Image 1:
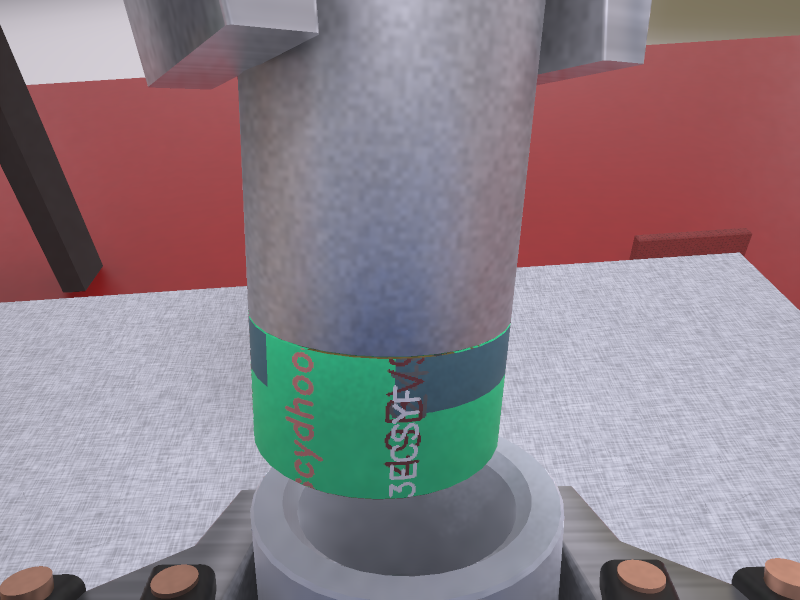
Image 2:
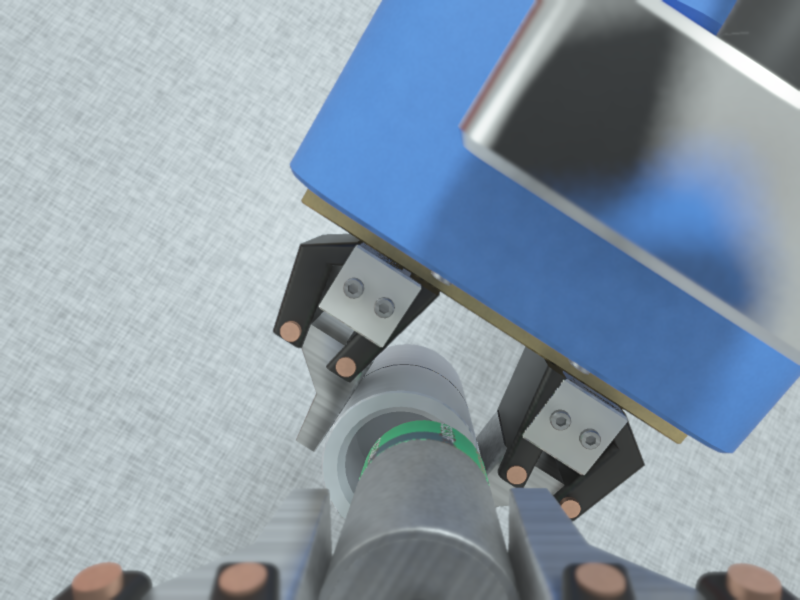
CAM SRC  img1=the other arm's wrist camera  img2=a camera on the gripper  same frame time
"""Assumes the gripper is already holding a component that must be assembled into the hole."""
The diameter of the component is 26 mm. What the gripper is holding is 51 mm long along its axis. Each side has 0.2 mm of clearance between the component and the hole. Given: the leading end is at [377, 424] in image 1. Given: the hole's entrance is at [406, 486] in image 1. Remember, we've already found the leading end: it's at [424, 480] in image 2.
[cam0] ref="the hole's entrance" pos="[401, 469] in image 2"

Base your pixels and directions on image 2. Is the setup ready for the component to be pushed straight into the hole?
No. Swing the component's back end 4.1° further from the camera, pivoting on its leading end. Move the component 5.1 mm to the left and 2.5 mm further from the camera. Then push it straight in.
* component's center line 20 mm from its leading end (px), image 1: [383, 244]
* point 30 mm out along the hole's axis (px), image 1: [404, 242]
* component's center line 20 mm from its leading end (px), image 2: [422, 523]
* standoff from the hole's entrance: 10.8 mm
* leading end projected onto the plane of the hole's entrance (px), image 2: [423, 459]
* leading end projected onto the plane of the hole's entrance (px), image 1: [379, 511]
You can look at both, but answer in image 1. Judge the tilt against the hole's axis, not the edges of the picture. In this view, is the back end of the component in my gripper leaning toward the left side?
No
